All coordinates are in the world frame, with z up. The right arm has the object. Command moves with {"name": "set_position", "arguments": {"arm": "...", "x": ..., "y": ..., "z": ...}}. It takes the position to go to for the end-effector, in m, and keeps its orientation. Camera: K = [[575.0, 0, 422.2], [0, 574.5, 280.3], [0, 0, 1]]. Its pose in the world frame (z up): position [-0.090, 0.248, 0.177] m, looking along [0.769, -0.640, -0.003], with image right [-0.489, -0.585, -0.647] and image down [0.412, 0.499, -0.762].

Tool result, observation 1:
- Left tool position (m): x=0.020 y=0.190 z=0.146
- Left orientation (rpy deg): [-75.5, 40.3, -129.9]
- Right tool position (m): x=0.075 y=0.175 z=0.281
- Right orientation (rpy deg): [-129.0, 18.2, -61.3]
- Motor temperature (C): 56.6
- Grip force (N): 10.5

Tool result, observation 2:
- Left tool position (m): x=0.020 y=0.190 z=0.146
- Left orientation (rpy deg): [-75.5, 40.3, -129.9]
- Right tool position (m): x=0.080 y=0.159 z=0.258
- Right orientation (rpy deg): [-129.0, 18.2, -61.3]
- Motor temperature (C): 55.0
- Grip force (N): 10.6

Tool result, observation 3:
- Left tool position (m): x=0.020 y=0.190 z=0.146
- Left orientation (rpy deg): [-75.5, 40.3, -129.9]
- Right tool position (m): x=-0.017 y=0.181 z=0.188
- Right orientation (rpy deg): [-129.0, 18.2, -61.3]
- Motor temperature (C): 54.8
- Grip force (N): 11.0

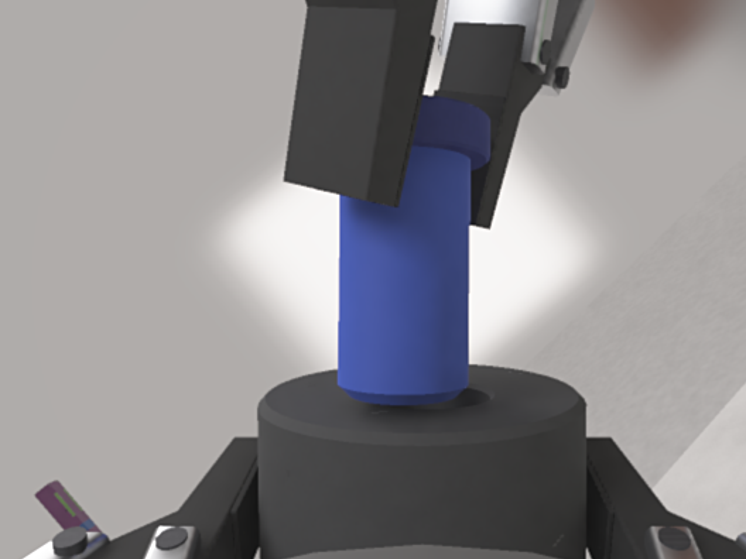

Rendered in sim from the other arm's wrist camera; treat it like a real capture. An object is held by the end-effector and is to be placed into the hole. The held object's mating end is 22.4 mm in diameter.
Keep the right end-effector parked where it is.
{"name": "set_position", "arguments": {"arm": "right", "x": -0.017, "y": 0.181, "z": 0.188}}
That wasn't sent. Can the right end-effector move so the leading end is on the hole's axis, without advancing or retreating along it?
{"name": "set_position", "arguments": {"arm": "right", "x": -0.012, "y": 0.171, "z": 0.185}}
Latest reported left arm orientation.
[-75.5, 40.3, -129.9]
